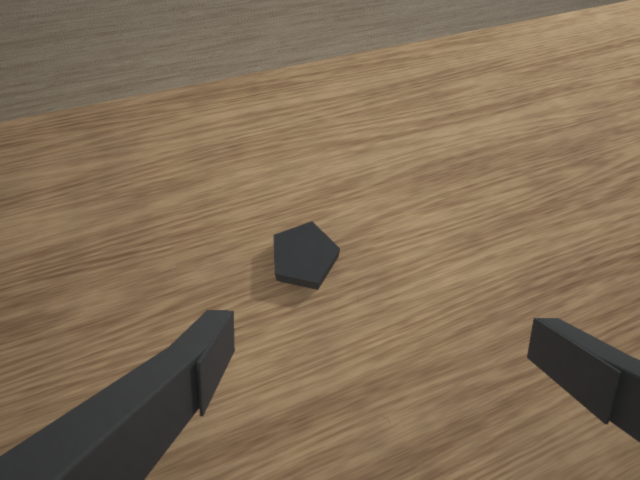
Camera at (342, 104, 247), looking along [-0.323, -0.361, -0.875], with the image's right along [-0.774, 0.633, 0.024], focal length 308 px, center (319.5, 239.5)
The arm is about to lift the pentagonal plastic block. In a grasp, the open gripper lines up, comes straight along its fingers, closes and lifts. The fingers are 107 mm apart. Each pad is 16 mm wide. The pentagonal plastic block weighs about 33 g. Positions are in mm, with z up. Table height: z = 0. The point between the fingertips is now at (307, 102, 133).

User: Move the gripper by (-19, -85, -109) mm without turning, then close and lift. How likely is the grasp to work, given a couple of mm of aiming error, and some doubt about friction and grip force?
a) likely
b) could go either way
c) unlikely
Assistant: c

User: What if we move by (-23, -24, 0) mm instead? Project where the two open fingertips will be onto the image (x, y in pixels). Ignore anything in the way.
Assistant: (252, 248) and (510, 255)

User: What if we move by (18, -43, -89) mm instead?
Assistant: (205, 326) and (371, 330)

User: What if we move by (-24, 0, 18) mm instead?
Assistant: (285, 273) and (601, 281)

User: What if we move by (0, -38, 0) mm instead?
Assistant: (183, 255) and (447, 262)
